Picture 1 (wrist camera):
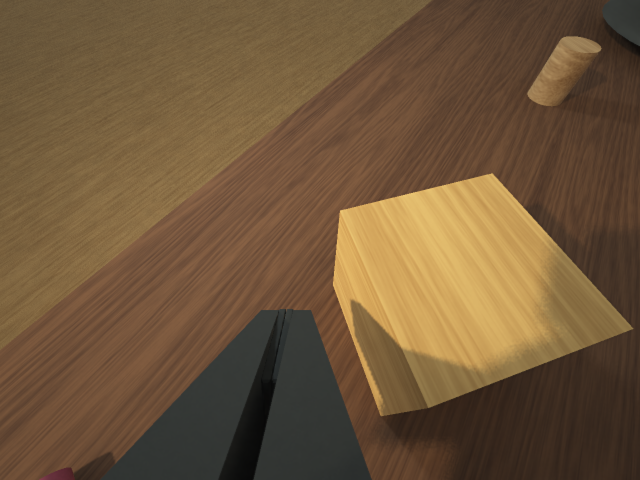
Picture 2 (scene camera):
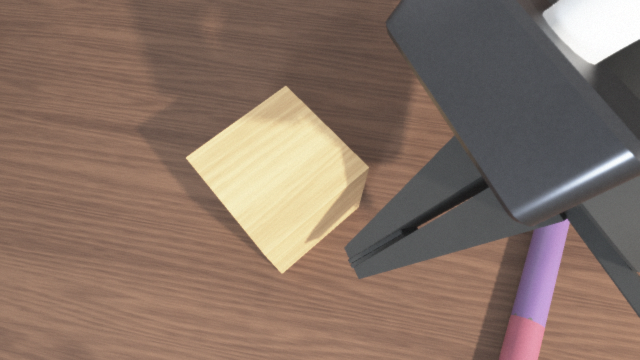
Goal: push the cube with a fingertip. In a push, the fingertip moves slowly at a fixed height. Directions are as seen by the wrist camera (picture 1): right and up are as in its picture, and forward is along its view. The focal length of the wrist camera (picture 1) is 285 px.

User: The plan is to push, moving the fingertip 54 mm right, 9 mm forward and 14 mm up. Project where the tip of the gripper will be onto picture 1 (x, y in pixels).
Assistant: (445, 283)

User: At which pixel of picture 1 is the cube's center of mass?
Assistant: (434, 299)

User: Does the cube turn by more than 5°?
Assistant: No
